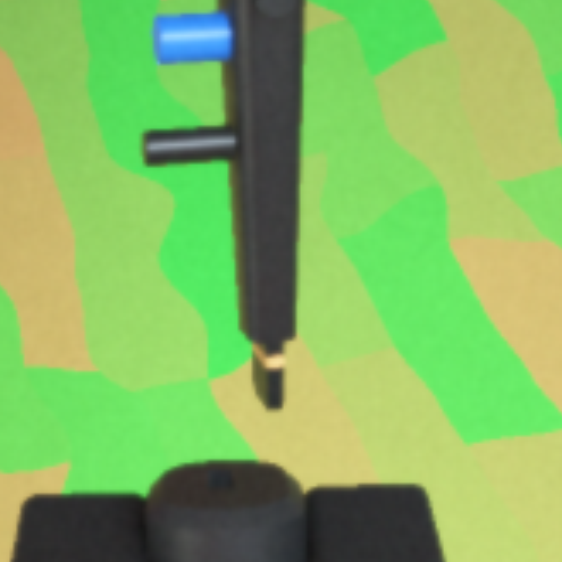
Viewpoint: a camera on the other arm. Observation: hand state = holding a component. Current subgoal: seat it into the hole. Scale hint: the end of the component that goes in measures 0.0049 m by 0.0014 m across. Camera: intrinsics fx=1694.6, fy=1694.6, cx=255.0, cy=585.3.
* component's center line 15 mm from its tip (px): x=264, y=211
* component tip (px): x=268, y=402
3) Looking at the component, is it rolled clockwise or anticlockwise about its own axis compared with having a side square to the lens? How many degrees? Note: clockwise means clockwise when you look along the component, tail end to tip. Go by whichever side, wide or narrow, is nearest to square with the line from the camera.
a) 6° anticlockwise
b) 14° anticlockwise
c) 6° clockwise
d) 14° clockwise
b
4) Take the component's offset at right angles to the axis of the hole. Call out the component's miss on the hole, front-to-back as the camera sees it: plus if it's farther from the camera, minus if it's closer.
+10 mm
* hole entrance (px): x=220, y=479
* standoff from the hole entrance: 3 mm
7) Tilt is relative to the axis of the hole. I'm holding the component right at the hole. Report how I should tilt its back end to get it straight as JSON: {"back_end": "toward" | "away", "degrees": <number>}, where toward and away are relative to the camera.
{"back_end": "away", "degrees": 7}
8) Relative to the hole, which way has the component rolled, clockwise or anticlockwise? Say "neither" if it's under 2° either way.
anticlockwise
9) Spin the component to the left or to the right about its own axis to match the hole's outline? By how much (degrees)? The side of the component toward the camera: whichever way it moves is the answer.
12° left
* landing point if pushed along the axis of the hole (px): x=269, y=445
